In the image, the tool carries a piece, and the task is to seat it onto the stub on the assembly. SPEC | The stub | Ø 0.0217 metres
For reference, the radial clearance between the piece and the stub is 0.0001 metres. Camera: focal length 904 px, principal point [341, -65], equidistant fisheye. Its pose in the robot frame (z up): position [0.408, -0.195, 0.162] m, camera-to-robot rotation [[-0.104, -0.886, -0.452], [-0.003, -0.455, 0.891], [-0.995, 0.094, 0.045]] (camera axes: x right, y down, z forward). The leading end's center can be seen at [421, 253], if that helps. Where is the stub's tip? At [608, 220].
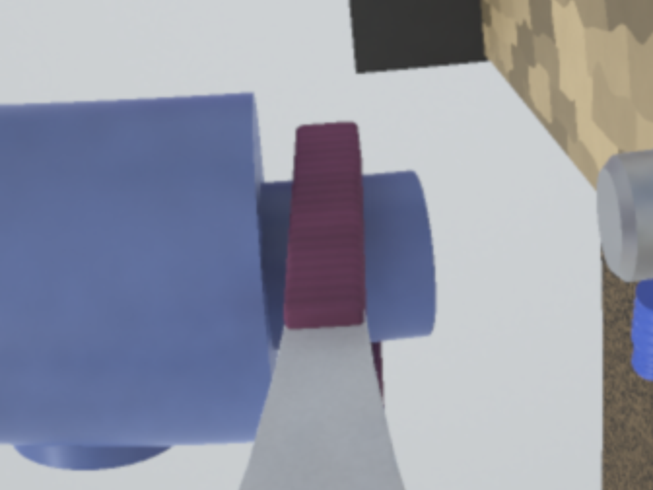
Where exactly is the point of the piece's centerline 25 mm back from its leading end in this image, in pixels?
[266, 266]
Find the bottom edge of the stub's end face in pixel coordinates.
[614, 272]
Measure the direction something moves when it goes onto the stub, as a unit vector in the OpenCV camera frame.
[0.99, -0.09, -0.04]
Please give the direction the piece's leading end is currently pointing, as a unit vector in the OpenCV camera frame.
[0.99, -0.06, 0.08]
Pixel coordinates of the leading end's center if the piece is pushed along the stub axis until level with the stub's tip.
[611, 230]
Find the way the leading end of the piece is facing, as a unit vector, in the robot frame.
[-0.08, 0.10, -0.99]
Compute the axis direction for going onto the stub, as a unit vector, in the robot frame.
[0.00, 0.00, -1.00]
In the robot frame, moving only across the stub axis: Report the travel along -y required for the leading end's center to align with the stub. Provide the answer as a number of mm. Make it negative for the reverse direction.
-2.1
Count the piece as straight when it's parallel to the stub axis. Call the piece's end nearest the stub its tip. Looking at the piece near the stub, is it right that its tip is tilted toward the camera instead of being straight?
No
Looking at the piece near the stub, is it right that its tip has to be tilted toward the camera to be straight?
Yes
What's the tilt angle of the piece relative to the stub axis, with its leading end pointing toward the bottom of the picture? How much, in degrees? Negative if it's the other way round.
-1
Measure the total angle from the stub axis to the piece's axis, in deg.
7
